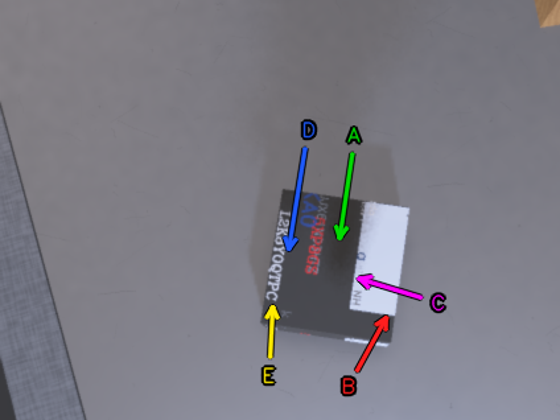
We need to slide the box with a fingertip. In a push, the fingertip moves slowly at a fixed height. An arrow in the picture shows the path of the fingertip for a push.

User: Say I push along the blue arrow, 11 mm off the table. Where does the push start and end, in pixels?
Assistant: From (305, 148) to (288, 249)

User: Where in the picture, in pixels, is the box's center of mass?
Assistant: (335, 269)

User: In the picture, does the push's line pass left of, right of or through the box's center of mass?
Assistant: Left of it

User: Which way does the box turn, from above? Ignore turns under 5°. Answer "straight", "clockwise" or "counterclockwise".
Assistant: counterclockwise
